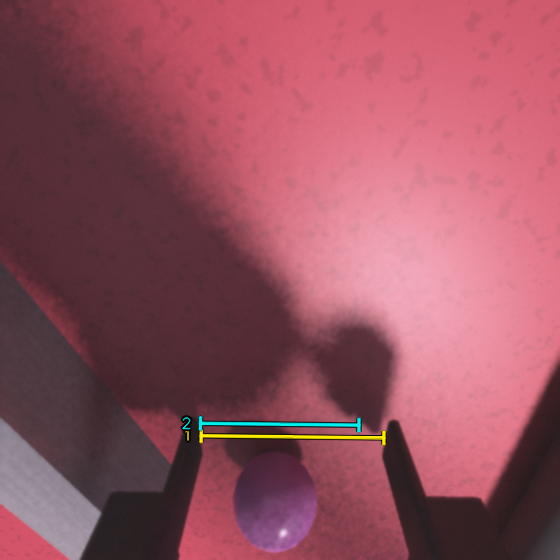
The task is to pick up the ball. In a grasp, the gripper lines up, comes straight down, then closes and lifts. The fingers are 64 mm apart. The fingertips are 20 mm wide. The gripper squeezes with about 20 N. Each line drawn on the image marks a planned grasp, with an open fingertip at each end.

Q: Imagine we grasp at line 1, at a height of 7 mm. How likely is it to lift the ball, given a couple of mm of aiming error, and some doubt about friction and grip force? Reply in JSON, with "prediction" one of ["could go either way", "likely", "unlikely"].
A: {"prediction": "unlikely"}

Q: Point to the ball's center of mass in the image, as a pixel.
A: [274, 498]
